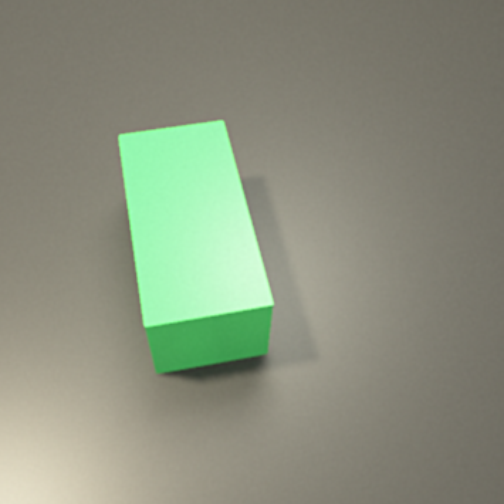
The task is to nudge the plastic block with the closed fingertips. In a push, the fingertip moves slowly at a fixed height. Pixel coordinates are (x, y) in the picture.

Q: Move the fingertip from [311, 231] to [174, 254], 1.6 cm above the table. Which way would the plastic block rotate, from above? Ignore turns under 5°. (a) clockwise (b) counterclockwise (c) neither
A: c
